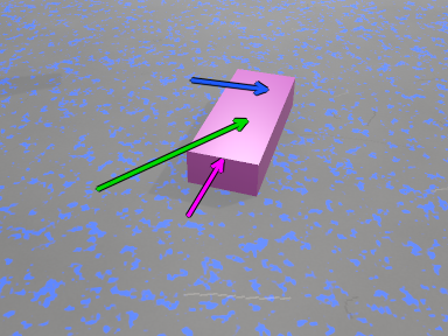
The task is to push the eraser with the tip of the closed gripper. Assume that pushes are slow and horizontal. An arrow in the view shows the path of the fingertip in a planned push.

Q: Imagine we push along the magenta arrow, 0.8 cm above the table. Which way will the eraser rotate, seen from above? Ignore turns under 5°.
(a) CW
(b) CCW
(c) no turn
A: c
